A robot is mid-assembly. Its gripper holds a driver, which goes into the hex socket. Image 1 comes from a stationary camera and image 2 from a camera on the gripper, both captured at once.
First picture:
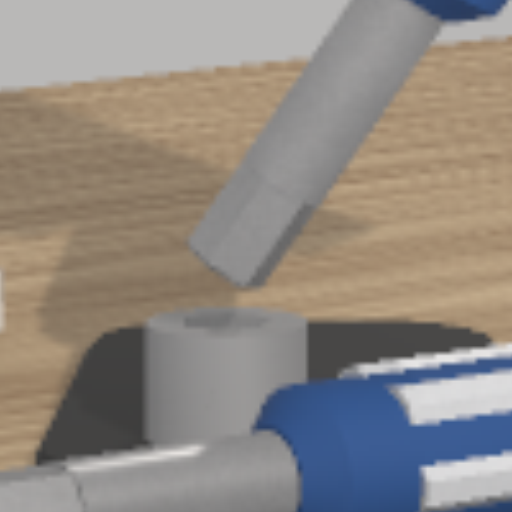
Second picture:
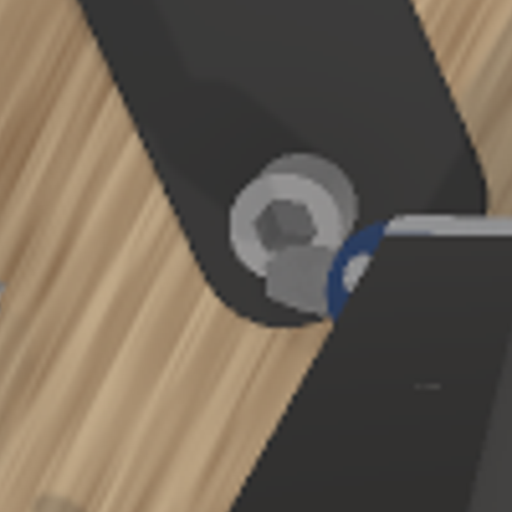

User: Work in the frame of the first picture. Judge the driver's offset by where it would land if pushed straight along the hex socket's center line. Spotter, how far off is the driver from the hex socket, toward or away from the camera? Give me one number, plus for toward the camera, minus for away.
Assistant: +5.2 mm

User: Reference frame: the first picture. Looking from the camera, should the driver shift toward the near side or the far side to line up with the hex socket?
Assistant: Far side

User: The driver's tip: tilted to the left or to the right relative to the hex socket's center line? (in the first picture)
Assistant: left

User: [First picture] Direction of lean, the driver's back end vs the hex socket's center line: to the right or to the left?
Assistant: right

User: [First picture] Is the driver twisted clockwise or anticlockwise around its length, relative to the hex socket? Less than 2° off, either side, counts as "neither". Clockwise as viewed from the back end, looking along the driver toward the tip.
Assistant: clockwise

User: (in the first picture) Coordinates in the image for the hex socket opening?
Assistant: [226, 321]

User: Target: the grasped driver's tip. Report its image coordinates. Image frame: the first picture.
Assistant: [221, 269]

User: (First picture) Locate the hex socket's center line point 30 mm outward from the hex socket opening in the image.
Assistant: [222, 4]

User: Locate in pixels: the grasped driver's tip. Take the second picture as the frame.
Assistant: [290, 276]

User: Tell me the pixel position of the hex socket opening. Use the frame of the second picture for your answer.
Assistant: [285, 228]

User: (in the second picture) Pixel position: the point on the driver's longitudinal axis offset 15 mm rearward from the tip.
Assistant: [331, 281]

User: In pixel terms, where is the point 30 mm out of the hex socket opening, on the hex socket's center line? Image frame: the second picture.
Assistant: [229, 300]

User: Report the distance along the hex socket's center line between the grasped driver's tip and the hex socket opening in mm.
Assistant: 5.9 mm

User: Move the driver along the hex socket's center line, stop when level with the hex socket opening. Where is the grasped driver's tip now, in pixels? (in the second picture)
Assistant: [300, 262]

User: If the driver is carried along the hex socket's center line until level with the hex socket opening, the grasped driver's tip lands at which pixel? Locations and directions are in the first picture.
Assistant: [221, 332]

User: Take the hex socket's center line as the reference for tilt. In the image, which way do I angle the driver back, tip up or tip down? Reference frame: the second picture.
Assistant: Tip up

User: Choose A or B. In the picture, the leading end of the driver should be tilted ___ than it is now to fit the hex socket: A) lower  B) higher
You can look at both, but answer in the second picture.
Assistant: B
